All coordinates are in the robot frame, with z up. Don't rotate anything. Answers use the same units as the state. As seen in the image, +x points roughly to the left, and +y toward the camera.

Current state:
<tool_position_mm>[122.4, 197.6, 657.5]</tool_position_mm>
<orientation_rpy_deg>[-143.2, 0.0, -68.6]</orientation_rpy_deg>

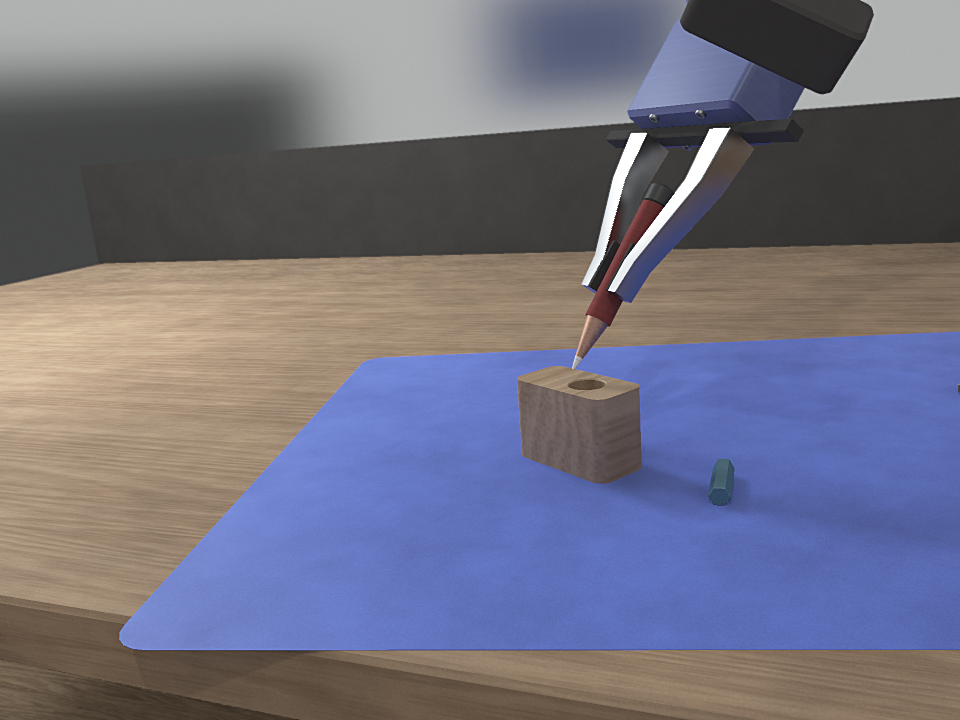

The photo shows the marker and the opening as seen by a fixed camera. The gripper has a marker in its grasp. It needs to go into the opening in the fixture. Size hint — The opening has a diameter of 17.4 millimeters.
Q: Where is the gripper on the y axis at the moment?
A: 197.6 mm
